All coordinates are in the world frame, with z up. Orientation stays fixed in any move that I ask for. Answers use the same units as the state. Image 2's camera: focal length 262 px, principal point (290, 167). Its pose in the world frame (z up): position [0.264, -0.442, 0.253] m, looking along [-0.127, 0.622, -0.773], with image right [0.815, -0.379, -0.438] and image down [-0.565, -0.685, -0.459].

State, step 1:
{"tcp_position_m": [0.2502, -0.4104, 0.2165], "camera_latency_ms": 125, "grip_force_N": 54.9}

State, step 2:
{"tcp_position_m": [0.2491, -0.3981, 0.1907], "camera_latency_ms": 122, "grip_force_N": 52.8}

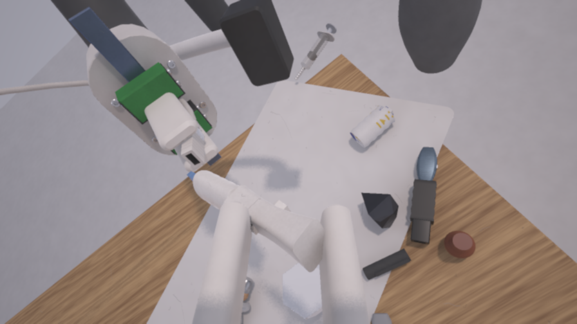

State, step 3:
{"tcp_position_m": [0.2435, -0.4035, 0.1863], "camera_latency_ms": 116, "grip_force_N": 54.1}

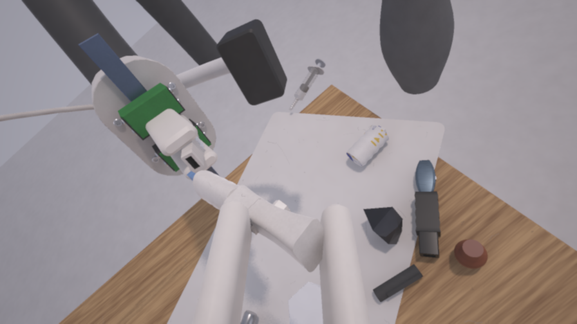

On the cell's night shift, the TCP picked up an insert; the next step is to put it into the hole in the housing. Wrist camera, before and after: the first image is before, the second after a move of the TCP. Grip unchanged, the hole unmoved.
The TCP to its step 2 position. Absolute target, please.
[0.2491, -0.3981, 0.1907]
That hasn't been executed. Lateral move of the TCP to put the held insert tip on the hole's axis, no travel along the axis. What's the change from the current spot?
[-0.0004, 0.0000, 0.0001]
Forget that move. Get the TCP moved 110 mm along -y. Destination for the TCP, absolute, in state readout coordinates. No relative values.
[0.2435, -0.5135, 0.1863]
